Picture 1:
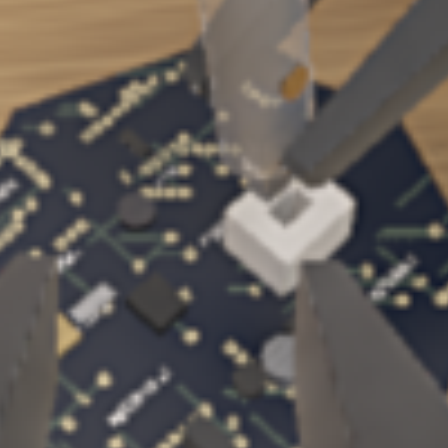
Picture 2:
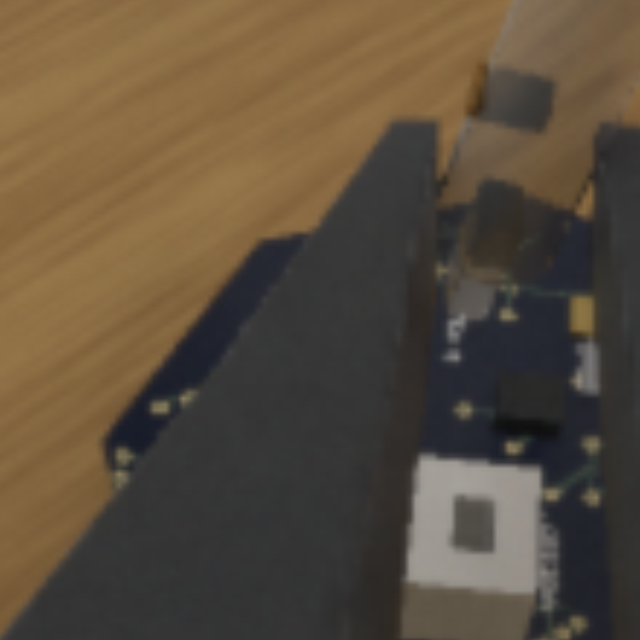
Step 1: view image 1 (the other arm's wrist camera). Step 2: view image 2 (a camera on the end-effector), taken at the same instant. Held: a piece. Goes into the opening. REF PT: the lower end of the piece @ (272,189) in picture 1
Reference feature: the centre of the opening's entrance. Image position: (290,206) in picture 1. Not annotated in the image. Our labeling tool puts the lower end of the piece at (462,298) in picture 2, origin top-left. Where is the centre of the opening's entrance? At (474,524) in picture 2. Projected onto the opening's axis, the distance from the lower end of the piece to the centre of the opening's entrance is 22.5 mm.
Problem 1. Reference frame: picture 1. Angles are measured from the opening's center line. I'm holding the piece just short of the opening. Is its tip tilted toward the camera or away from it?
Toward the camera.

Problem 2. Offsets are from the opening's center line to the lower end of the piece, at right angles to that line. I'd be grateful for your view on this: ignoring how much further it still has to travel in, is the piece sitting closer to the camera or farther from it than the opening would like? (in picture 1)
closer

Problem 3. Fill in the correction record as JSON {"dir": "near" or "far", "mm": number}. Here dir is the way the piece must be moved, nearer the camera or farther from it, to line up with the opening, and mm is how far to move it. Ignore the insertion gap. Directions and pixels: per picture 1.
{"dir": "far", "mm": 10.6}

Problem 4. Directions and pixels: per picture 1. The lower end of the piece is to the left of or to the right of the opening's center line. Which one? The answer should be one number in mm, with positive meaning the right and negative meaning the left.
-2.9

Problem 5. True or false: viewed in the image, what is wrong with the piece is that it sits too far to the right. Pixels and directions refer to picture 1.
False

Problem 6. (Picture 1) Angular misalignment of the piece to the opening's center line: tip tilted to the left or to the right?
right

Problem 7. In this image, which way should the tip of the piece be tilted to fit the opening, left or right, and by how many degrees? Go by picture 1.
Left, 7 degrees
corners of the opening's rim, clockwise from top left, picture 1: (265,211), (294,185), (315,202), (285,228)
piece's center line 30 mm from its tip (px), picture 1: (256,37)
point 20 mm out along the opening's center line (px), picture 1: (299,136)
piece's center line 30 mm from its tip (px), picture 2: (562,73)
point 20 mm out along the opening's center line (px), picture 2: (498,404)
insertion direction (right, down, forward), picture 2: [-0.13, 0.70, 0.70]
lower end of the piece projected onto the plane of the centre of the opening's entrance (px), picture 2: (439,439)
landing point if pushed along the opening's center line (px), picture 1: (264,264)
